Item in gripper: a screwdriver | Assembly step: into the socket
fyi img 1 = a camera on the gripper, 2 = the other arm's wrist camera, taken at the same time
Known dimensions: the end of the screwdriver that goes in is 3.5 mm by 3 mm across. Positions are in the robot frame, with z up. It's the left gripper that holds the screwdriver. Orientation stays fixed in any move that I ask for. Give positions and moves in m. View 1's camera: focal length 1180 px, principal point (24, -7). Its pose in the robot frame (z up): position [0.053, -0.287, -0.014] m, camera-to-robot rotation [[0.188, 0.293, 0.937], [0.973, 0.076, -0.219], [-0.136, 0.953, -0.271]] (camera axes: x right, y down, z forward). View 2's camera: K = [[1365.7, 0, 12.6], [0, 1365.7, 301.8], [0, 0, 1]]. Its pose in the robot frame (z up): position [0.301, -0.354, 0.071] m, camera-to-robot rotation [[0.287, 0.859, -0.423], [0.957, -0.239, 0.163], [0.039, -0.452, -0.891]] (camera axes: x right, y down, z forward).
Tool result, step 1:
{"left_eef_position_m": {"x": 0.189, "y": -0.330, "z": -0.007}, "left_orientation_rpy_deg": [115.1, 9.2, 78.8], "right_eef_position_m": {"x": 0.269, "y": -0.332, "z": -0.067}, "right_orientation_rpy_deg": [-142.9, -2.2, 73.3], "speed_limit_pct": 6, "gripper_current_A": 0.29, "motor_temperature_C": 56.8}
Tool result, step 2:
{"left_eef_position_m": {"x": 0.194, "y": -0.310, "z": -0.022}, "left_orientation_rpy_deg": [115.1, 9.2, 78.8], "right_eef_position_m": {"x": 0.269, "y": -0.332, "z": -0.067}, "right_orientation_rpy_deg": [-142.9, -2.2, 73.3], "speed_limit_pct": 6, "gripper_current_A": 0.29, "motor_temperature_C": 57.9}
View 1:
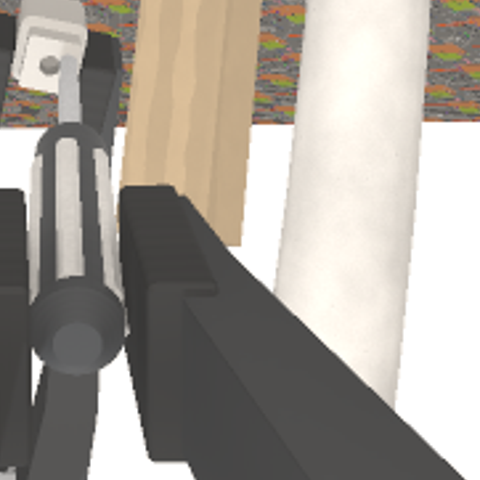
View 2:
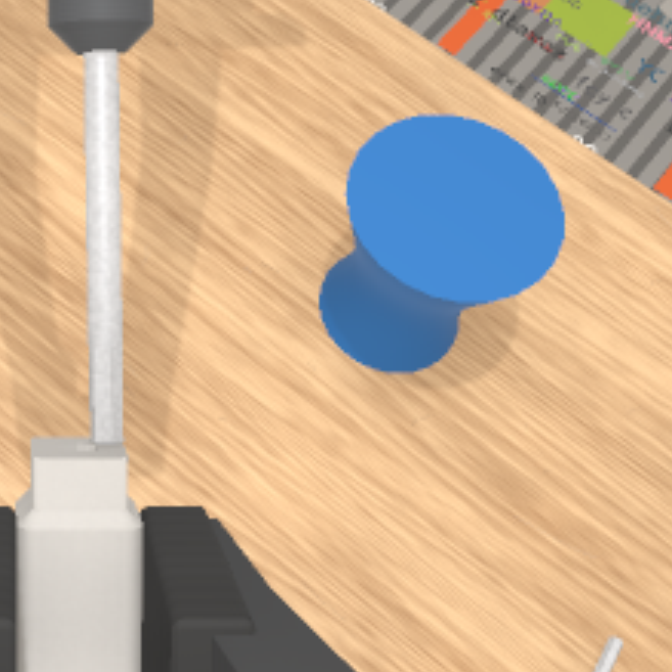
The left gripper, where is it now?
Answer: {"x": 0.194, "y": -0.310, "z": -0.022}

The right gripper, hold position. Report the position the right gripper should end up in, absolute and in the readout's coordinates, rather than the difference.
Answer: {"x": 0.269, "y": -0.332, "z": -0.067}
